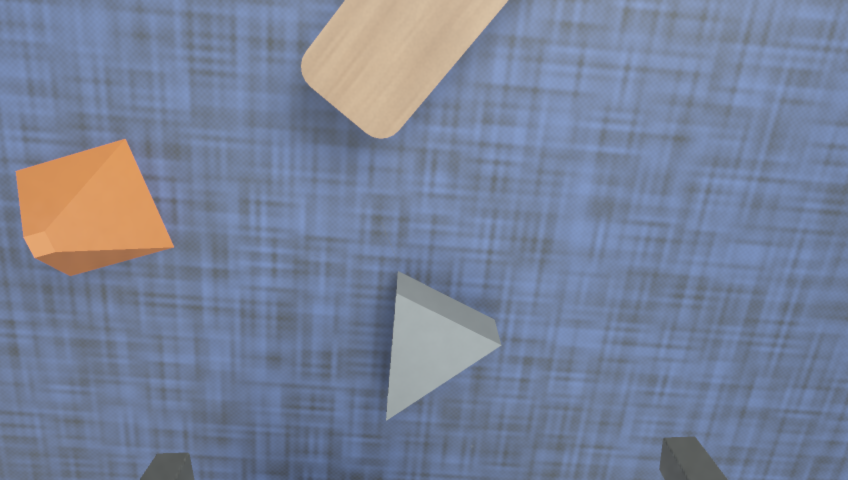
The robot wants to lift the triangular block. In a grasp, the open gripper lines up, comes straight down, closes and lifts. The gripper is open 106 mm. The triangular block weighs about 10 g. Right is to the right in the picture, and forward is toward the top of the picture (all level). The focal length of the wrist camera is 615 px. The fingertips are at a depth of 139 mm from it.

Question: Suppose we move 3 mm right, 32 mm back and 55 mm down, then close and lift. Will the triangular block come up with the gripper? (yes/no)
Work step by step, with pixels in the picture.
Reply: Open fingertips: (271, 432) and (594, 421)
Their height above the table: 7 mm
Way in: clear.
Between the pads: nothing. They close 5 mm to the side of it.
Answer: no

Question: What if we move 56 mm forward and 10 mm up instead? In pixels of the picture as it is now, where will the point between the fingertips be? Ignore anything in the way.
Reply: (428, 243)

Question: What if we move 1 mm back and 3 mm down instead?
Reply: (427, 456)

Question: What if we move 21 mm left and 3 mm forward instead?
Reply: (333, 451)
